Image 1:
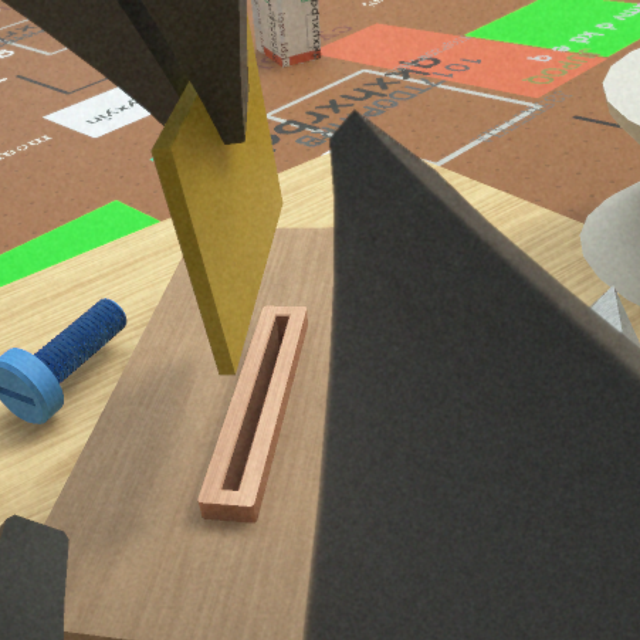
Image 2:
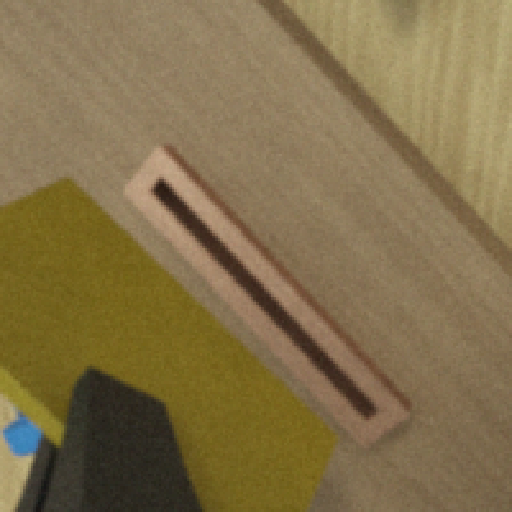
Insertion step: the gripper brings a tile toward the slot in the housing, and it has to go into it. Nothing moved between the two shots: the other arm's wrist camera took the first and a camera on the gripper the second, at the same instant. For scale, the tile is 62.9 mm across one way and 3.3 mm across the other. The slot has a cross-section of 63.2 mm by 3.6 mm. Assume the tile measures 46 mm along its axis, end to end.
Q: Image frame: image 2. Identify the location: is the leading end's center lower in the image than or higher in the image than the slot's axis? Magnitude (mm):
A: higher, 5 mm

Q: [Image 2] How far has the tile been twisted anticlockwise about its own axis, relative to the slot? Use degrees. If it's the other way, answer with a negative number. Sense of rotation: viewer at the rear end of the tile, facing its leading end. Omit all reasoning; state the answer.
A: 1

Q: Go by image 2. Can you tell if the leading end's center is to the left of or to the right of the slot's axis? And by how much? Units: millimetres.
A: left, 4 mm

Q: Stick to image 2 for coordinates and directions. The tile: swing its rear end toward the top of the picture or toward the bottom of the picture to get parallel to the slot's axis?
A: up
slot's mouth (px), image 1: (259, 391)
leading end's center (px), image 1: (255, 279)
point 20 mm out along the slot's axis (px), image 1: (249, 321)
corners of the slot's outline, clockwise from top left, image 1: (275, 315), (289, 315), (237, 489), (221, 488)
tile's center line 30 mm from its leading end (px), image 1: (224, 149)
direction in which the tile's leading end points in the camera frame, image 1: [0.21, 0.70, 0.68]
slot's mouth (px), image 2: (265, 301)
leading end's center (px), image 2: (201, 314)
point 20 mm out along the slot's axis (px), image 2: (233, 331)
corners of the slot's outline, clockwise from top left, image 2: (160, 177), (379, 411), (366, 422), (149, 191)
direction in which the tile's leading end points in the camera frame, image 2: [0.37, -0.49, 0.79]
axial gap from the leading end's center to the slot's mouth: 27 mm
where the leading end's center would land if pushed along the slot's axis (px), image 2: (249, 277)
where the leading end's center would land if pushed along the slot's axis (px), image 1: (268, 376)
